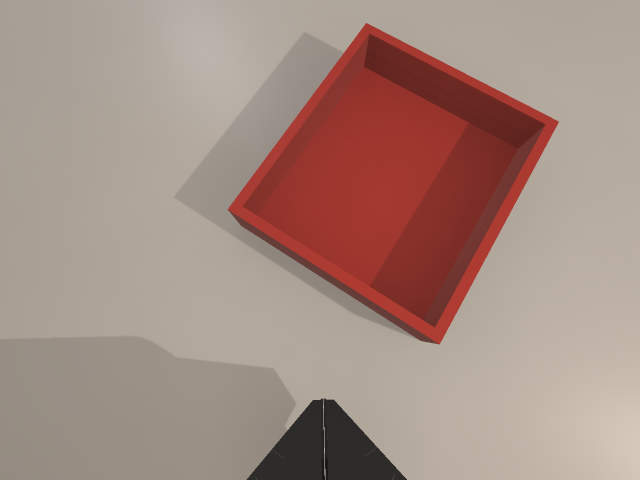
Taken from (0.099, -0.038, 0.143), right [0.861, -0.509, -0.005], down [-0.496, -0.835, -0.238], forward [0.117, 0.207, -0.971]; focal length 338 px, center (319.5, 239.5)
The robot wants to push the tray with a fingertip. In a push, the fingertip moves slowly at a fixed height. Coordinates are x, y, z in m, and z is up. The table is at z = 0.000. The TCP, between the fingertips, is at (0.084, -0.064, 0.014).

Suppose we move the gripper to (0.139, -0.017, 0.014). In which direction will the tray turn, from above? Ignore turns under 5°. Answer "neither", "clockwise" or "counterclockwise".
neither

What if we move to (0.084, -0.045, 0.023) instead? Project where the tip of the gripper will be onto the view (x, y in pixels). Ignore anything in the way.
(293, 361)

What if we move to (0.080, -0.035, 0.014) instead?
(272, 340)
